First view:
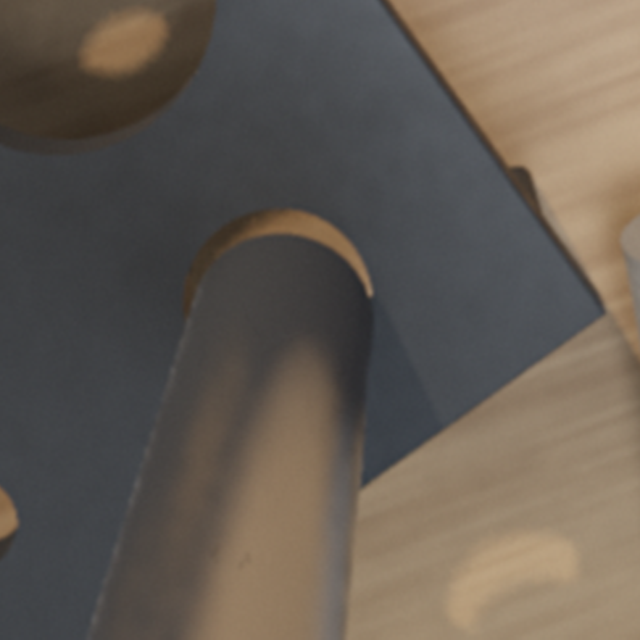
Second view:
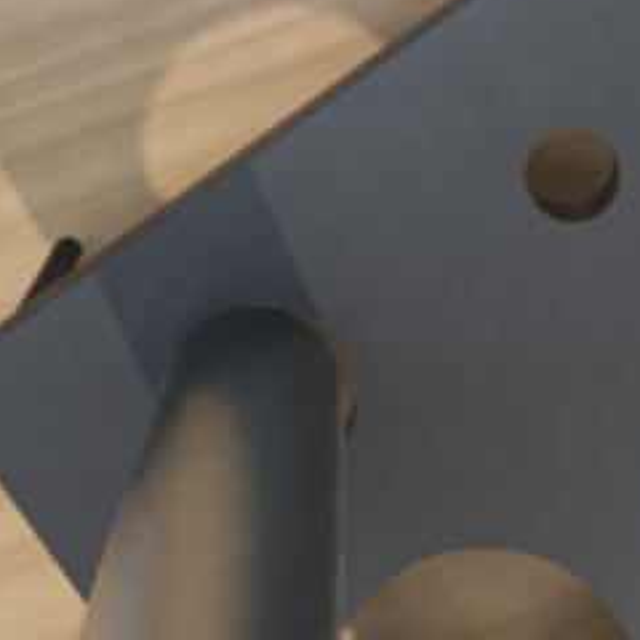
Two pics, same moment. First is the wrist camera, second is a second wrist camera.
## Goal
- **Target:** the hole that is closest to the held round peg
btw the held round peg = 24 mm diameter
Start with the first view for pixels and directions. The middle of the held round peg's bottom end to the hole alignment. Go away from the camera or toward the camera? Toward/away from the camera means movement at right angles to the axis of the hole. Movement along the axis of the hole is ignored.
toward

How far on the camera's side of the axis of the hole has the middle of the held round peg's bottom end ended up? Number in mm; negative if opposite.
-1
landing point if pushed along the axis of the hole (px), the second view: (253, 392)
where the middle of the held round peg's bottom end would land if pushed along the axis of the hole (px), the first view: (284, 309)
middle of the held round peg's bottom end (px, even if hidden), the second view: (252, 396)
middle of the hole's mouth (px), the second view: (261, 399)
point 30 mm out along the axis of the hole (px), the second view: (235, 526)
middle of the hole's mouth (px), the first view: (277, 302)
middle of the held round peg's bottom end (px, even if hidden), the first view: (284, 314)

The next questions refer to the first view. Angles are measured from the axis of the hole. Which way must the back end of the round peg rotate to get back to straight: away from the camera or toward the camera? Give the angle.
Toward the camera, 6°
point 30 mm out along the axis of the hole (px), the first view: (258, 412)
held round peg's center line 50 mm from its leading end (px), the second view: (222, 582)
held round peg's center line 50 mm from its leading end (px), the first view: (231, 576)

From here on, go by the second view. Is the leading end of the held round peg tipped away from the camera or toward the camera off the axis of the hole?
away

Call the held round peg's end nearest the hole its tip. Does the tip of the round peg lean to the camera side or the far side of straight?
It leans to the far side, by 6°.
